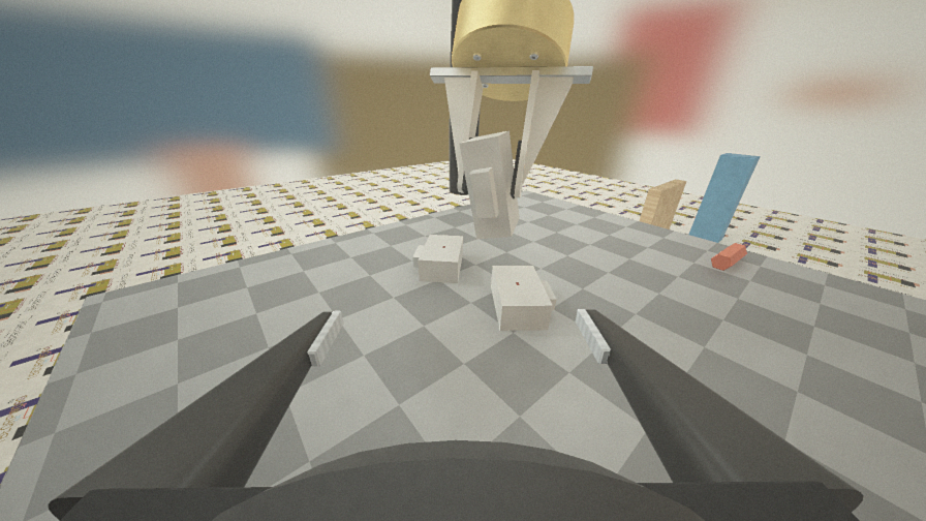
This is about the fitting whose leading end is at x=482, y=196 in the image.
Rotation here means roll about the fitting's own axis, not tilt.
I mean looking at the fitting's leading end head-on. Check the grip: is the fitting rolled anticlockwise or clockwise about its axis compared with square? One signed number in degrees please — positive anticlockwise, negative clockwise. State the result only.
12
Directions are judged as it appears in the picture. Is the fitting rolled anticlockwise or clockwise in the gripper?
anticlockwise
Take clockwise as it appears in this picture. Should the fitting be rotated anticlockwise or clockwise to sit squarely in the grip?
clockwise
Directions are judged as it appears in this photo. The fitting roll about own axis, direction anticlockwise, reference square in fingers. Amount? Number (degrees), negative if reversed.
12
